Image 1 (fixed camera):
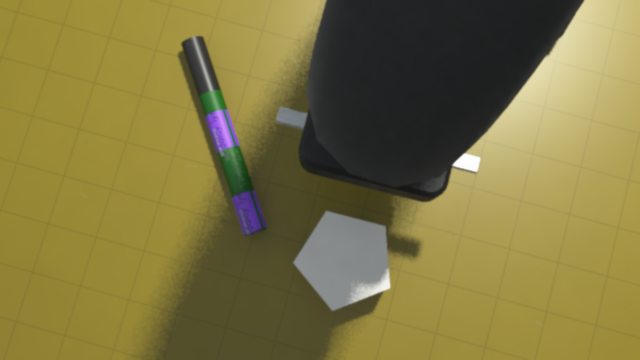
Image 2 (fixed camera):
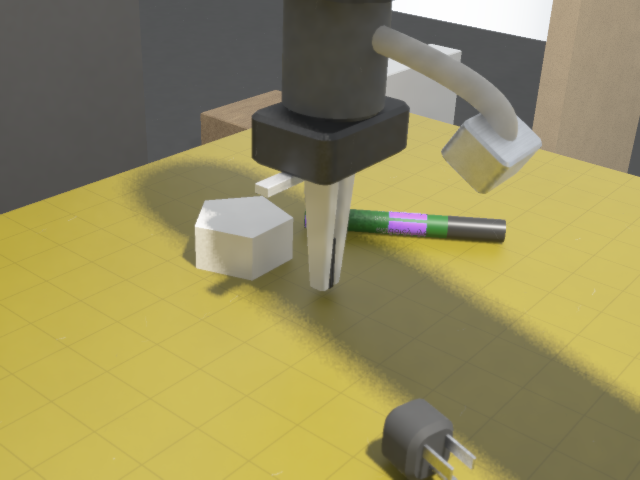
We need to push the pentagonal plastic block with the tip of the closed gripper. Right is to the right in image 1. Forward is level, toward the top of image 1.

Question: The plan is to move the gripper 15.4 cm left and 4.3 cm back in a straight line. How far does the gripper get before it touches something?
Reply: About 7.0 cm
